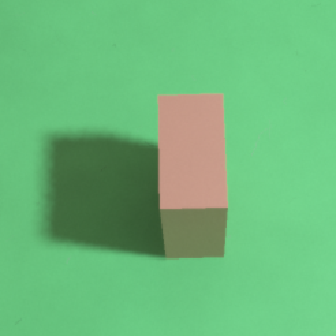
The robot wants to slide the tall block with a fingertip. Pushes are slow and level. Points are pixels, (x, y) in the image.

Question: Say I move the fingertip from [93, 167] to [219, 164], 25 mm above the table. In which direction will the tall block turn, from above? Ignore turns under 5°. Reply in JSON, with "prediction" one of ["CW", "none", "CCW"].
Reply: {"prediction": "CW"}

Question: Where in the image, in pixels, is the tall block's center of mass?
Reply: [192, 180]

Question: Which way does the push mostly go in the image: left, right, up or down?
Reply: right
